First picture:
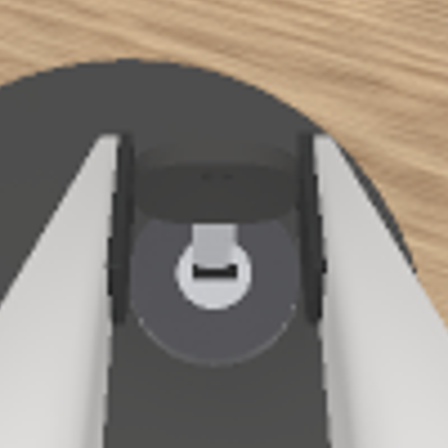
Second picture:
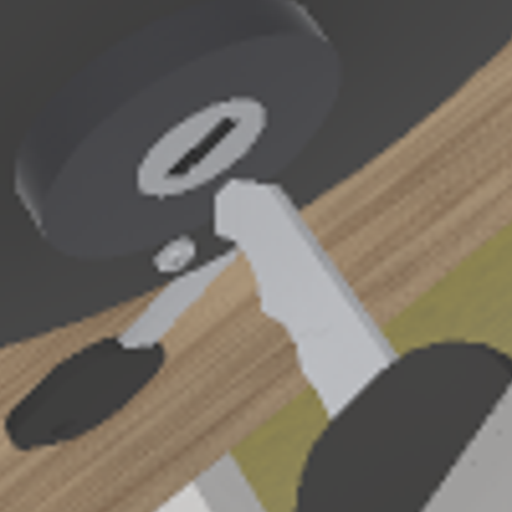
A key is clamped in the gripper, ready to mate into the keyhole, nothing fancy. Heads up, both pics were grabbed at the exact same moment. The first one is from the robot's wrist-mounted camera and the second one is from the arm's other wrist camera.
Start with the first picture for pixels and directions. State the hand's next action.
It's lined up and straight, so slide it straight in.
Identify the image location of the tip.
[214, 263]
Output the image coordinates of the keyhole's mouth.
[214, 272]
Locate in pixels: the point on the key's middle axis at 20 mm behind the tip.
[215, 223]
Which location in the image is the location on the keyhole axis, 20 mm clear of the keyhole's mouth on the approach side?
[214, 235]
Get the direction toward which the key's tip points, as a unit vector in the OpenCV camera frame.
[0.00, 0.46, 0.89]
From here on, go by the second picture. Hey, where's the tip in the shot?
[229, 188]
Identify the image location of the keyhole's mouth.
[202, 147]
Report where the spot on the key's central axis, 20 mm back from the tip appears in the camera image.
[342, 355]
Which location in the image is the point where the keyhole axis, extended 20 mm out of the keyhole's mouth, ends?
[311, 309]
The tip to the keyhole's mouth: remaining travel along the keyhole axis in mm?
5.2 mm
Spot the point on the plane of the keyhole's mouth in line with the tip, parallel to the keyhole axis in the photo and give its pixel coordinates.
[202, 148]
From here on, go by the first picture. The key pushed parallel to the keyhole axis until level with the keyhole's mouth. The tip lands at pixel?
[214, 272]
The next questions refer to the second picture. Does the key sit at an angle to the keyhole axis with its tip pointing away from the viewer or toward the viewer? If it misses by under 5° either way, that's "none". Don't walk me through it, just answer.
none
